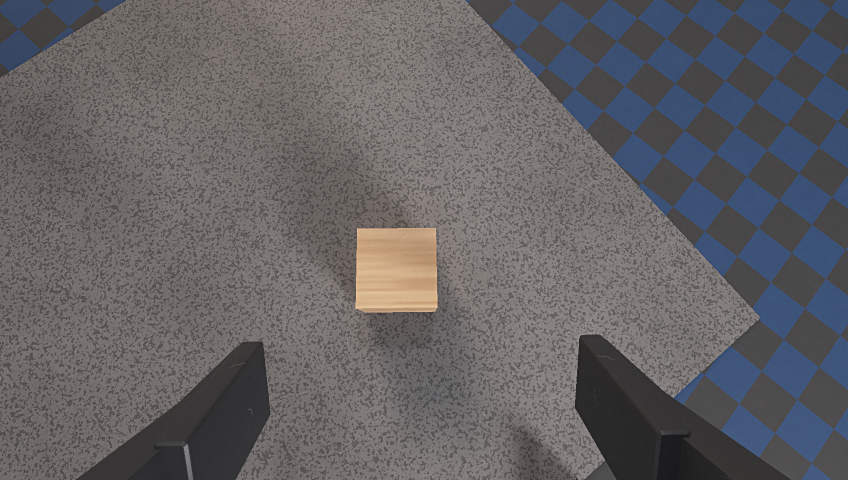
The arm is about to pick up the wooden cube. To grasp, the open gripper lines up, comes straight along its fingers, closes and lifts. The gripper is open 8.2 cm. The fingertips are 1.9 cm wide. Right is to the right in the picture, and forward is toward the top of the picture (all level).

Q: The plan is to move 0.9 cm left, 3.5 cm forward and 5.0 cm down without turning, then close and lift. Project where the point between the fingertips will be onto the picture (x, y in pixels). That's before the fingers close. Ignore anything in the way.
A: [399, 271]

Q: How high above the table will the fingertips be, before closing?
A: 1.3 cm

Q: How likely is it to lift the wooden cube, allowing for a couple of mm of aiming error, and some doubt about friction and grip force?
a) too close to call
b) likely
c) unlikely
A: b

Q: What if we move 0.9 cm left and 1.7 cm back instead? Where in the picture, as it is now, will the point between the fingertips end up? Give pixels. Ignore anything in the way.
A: [388, 443]

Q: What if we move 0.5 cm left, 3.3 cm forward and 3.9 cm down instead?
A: [407, 271]

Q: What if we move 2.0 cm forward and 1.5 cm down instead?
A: [422, 302]

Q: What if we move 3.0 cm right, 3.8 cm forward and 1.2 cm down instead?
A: [519, 244]

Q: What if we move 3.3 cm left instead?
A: [296, 375]

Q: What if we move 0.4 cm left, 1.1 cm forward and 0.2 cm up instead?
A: [408, 333]
